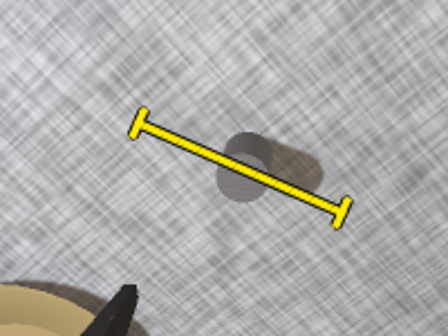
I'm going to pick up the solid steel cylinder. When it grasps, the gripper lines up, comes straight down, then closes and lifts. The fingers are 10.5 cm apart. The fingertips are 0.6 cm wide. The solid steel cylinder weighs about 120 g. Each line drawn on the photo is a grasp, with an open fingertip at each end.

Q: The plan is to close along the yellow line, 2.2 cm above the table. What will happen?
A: It's held firmly, and lifts cleanly.
